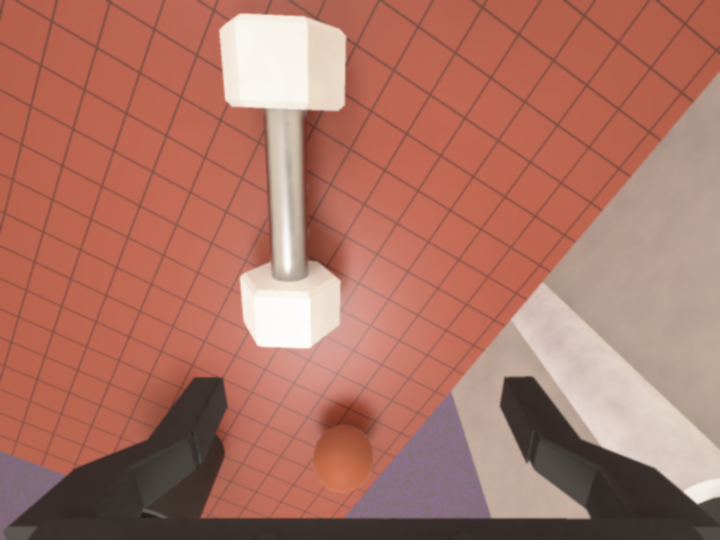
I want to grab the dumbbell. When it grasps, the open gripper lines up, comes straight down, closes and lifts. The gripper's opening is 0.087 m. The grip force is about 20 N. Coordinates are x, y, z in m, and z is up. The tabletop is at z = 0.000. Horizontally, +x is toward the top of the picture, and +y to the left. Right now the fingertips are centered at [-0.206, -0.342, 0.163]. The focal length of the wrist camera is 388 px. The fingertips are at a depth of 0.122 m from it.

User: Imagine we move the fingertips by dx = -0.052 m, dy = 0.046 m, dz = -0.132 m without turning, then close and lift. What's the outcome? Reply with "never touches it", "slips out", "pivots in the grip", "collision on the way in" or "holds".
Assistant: slips out
